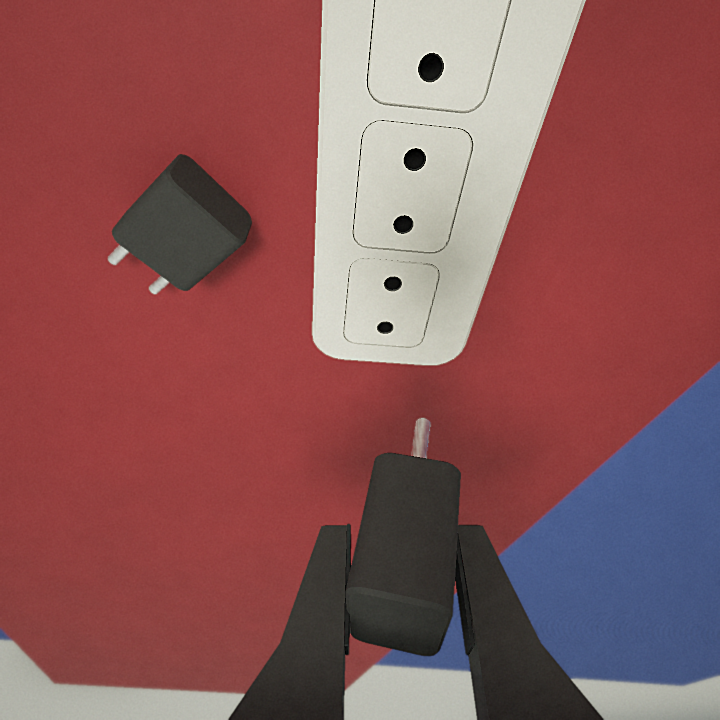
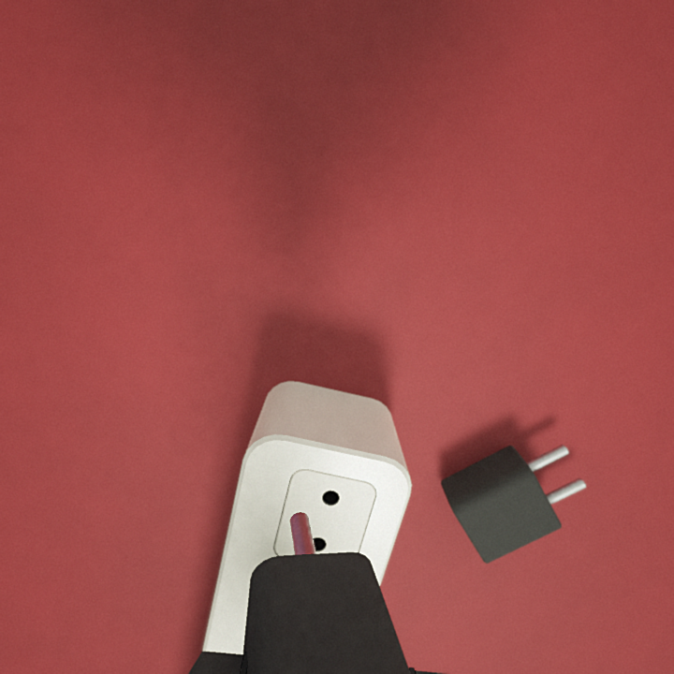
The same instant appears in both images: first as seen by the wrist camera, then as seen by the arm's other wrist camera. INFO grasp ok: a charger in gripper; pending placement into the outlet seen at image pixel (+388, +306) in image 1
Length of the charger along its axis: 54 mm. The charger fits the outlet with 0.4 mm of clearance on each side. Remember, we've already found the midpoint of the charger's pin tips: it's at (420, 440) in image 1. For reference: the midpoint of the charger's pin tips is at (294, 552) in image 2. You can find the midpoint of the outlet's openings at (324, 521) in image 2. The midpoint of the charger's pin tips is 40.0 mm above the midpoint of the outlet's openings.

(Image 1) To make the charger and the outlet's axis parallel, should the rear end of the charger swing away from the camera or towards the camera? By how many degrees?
3 deg away

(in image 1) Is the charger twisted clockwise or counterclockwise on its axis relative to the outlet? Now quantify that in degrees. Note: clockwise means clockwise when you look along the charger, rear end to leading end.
6 deg counterclockwise

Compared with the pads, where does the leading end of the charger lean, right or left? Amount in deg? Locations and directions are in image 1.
12 deg right

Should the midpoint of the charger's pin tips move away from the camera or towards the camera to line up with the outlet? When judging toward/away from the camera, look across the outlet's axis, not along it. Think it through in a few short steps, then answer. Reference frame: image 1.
Image 1: leading end at (420, 440), outlet at (388, 306)
Image 2: leading end at (294, 552), outlet at (324, 521)
Let g be the gap along the axis, d the offset away from image 1's camera, and s the offset to the right in image 1
s ≈ 6.4 mm
In image 1 it looks 42.7 mm out along the axis: 0.62 g + 0.79 d - 0.03 s = 42.7
In image 2 it looks 6.7 mm out along the axis: 0.62 g - 0.78 d + 0.01 s = 6.7
Solving: g = 39.8 mm, d = 23.1 mm
=> towards
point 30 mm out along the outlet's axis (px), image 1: (393, 369)
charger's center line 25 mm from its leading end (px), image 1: (410, 512)
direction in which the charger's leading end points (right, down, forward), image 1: [0.20, -0.67, 0.71]
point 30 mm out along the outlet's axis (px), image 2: (322, 595)
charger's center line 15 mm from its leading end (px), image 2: (302, 608)
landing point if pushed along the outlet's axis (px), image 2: (305, 460)
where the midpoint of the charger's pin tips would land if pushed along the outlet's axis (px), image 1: (411, 353)

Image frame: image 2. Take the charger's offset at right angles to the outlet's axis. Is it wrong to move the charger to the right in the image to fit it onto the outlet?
No
